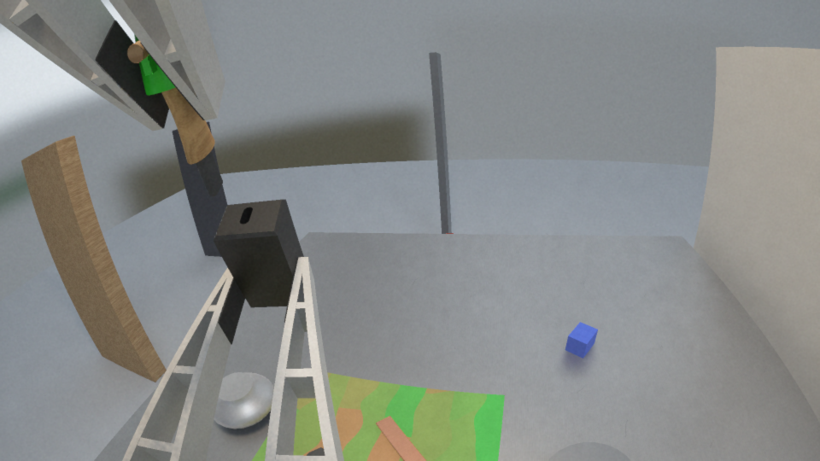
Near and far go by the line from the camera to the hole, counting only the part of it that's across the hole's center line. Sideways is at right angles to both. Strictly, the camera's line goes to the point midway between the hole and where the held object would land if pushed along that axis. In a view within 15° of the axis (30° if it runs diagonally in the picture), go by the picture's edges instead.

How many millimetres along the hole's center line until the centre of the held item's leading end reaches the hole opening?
18 mm
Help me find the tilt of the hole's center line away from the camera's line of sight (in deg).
53
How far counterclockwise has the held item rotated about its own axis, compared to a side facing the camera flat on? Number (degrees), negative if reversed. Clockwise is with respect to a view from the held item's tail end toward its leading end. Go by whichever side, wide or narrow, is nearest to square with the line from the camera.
-33
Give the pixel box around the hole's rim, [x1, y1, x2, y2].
[239, 207, 252, 224]
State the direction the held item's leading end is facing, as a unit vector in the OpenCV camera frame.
[0.02, 0.71, 0.70]
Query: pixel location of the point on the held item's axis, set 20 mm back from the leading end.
(196, 138)
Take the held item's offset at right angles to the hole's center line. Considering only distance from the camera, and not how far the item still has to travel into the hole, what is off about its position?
It is too close to the camera
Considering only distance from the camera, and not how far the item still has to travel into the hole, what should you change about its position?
Move it farther from the camera
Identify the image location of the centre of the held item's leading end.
(216, 188)
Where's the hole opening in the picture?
(246, 215)
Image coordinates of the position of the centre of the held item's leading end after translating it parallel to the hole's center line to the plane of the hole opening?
(232, 226)
